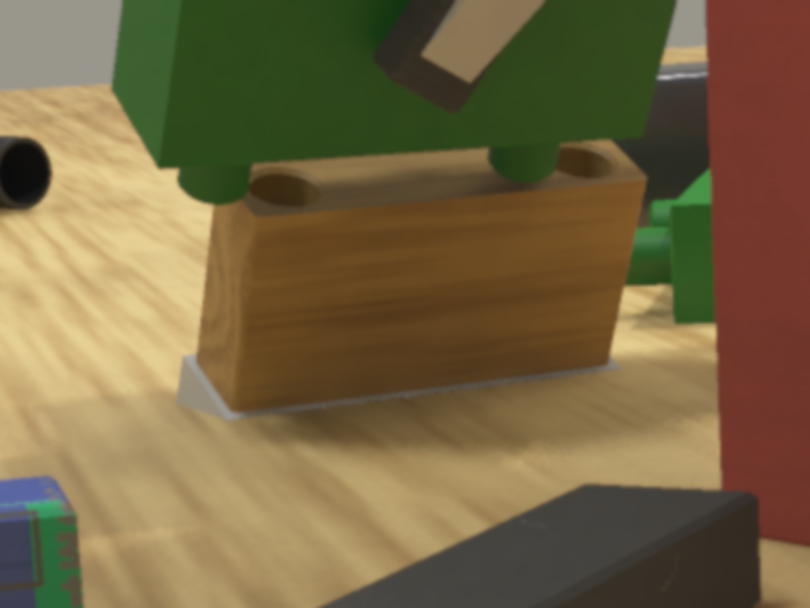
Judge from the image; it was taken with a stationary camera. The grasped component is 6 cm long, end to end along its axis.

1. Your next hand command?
Tilt the grasped component's rear end 2° left and 4° away from the camera, pivoting on its leading end. Move the grasped component 8 mm right and 7 mm away from the camera. Then guide it straight in.
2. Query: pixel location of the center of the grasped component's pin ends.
(369,177)
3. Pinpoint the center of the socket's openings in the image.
(436,172)
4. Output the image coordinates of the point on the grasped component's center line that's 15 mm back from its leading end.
(391,64)
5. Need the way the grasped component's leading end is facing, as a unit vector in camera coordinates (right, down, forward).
[-0.17, 0.78, 0.60]
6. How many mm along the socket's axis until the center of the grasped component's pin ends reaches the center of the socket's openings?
2 mm
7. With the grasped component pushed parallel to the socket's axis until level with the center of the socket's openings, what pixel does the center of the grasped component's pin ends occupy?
(367,190)
